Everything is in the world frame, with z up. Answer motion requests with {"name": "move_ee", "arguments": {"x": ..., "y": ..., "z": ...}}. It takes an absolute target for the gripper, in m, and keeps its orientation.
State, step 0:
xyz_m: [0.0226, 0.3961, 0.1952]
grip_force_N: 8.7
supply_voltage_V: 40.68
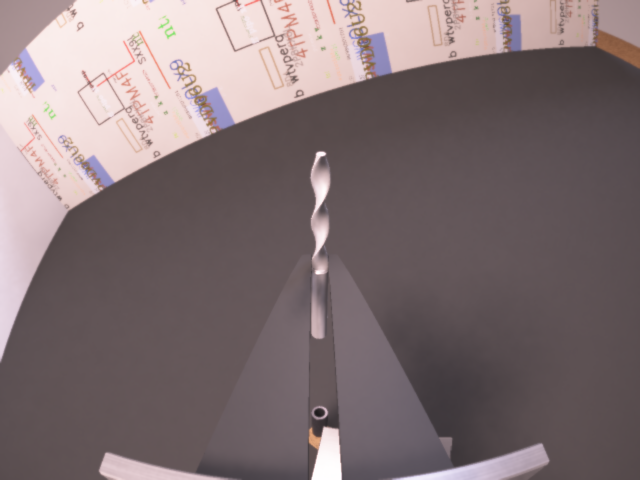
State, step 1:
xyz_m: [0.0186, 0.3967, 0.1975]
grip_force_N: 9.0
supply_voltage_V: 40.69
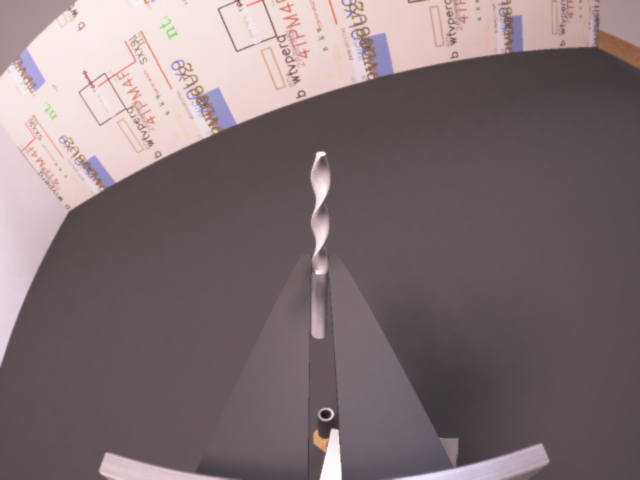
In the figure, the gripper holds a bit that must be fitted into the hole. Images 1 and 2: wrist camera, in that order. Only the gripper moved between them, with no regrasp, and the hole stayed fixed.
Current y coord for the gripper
0.3967

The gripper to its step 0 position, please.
{"name": "move_ee", "arguments": {"x": 0.0226, "y": 0.3961, "z": 0.1952}}

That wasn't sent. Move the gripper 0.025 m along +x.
{"name": "move_ee", "arguments": {"x": 0.0436, "y": 0.3967, "z": 0.1975}}
